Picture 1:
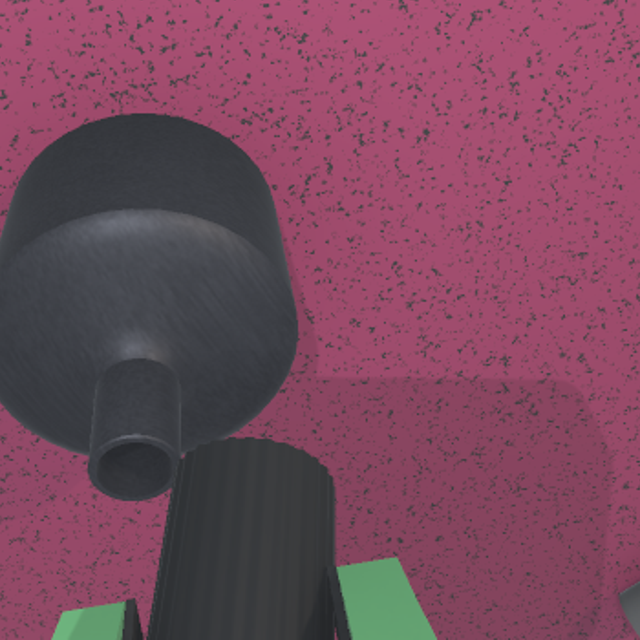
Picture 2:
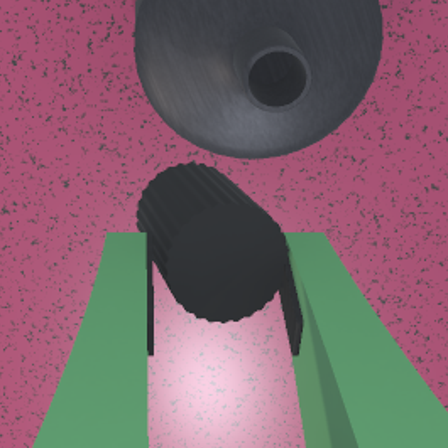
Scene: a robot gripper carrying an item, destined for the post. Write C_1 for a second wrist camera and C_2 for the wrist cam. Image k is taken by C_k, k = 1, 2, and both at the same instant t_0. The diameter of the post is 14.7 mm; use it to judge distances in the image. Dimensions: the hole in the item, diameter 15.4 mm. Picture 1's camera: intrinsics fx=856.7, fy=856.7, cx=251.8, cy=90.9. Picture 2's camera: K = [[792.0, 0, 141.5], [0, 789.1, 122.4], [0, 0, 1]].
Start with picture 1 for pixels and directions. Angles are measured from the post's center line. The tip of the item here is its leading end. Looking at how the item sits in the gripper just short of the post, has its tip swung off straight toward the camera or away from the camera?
Its tip has swung 10° toward the camera.
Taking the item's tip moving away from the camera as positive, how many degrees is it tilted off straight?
-10°
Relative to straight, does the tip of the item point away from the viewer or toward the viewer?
toward
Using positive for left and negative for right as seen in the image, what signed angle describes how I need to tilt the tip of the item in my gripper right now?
10°
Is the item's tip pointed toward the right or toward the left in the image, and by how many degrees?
Toward the right, 10°
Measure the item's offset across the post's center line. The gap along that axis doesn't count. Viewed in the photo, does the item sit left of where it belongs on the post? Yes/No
No
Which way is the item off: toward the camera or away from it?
Toward the camera, 22 mm.
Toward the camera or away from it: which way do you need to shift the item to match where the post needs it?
Away
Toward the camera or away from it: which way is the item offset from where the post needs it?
Toward
